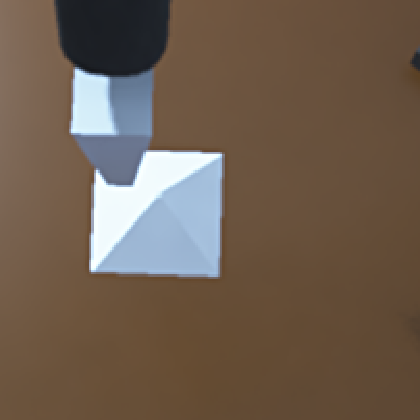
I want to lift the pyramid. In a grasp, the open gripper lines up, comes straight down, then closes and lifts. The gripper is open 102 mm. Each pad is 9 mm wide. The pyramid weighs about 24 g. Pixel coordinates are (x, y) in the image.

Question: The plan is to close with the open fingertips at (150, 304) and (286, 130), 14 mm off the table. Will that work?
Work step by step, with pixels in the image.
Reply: Way in: clear.
Between the pads: nothing. They close 3 mm short of it.
Answer: No.
